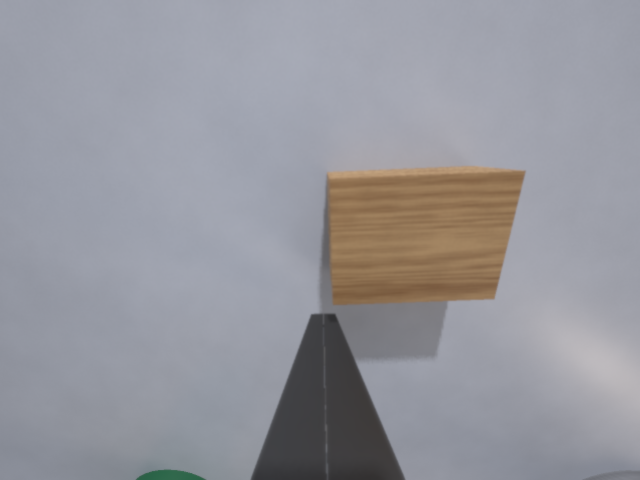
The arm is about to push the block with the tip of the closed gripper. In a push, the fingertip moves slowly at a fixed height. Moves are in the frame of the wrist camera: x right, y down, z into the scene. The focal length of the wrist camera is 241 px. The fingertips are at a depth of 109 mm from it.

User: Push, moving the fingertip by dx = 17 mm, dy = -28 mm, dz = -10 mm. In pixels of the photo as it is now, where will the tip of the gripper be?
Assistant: (365, 262)

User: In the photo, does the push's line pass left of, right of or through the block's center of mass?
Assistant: Left of it

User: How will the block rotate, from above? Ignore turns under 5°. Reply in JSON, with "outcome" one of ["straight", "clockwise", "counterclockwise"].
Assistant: {"outcome": "clockwise"}
